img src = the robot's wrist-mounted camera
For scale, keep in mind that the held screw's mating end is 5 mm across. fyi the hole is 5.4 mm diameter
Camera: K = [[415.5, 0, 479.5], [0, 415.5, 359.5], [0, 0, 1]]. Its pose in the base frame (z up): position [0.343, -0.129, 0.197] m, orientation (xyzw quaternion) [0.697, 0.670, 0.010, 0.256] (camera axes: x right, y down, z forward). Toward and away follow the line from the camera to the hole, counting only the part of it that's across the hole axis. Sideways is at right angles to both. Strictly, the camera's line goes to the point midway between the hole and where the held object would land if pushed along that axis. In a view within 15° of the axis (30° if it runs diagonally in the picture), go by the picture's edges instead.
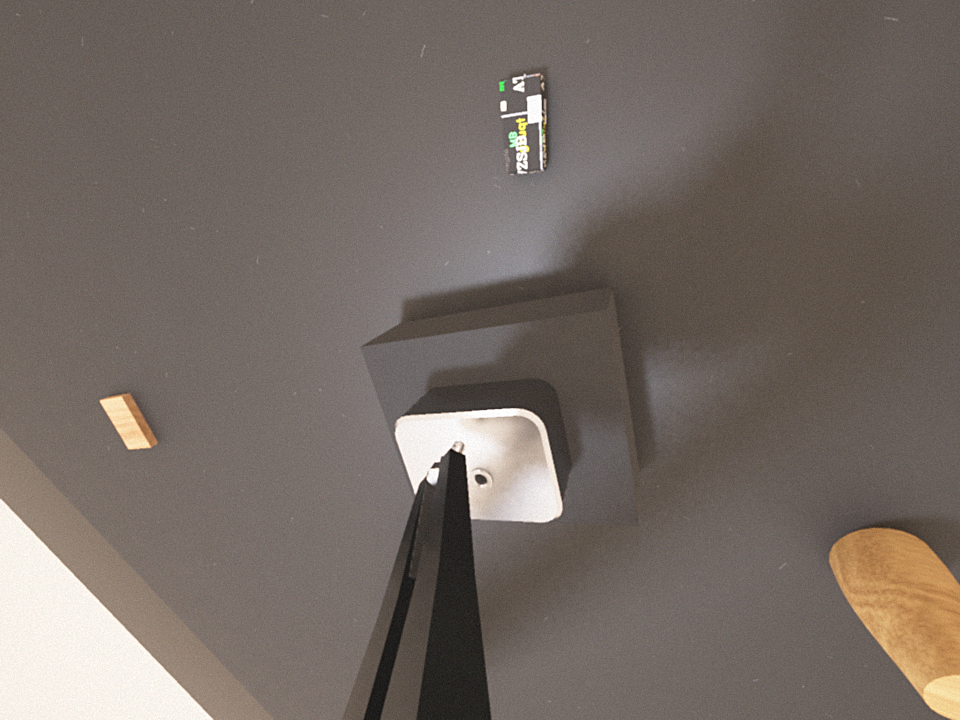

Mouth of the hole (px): (480, 480)
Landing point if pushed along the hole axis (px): (468, 433)
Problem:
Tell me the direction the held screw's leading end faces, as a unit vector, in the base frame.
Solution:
[0.02, -0.03, -1.00]
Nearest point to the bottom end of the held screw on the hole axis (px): (473, 494)
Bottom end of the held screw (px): (460, 445)
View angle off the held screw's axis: 39°
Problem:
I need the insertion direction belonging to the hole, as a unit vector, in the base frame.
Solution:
[0.00, 0.00, -1.00]
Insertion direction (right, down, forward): [0.33, -0.37, 0.87]
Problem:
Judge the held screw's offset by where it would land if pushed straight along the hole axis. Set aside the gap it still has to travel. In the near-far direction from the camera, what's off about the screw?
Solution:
It's too near the camera.
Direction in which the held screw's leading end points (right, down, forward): [0.30, -0.36, 0.88]
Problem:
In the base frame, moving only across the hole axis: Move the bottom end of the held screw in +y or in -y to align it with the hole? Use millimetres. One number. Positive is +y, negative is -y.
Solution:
2.7
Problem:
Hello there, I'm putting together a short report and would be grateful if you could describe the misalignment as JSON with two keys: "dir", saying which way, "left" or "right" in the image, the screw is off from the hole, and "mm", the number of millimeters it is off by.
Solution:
{"dir": "left", "mm": 13.4}
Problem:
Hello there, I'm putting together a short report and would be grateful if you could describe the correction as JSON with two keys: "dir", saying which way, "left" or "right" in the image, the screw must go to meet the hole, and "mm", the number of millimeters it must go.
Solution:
{"dir": "right", "mm": 13.4}
